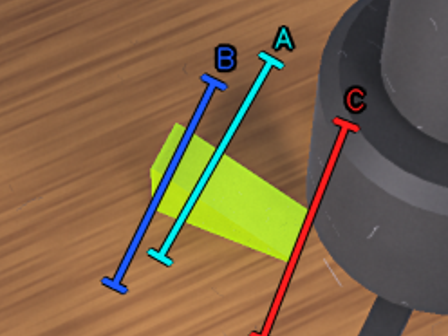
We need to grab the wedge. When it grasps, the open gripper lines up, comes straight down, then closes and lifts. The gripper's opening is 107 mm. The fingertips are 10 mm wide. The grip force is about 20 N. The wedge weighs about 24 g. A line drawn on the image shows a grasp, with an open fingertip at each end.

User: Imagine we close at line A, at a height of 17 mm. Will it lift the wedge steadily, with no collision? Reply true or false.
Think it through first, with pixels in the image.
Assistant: Open fingertips: (160, 257) and (271, 60)
Way in: clear.
The fingers overlap it by 10 mm from their tips.
Width at the pads: 24 mm
Once gripped, the pads press on it about 5° from head-on.
Weight: about 24 g
Center of mass: (213, 192), 5 mm horizontally from the middle of where it's gripped
The pads can hold that.
Answer: true
